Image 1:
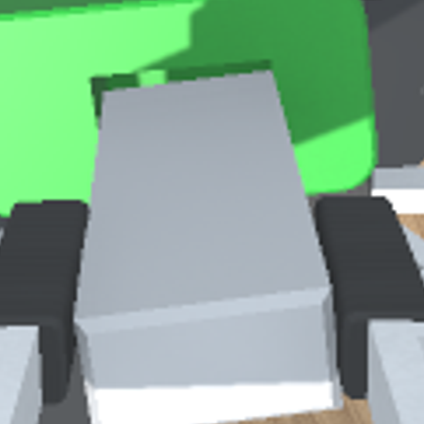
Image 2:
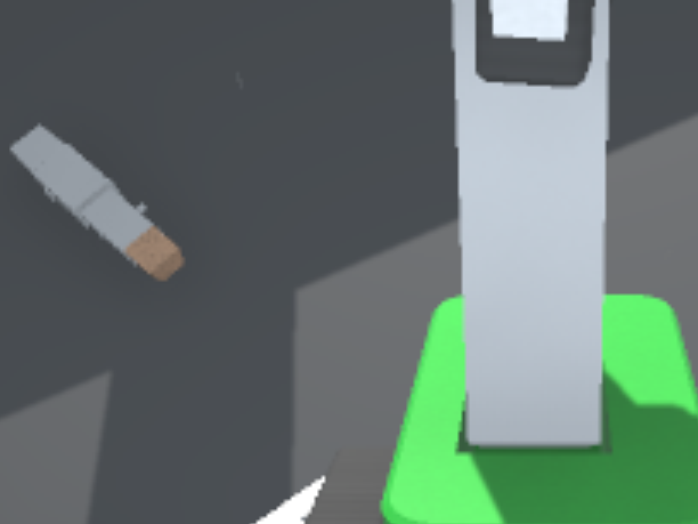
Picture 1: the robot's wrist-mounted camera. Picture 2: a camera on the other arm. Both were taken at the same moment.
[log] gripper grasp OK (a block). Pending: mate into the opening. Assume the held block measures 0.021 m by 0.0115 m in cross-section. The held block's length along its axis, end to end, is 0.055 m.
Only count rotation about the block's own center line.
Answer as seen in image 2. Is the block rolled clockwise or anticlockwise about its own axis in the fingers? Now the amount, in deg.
6° anticlockwise
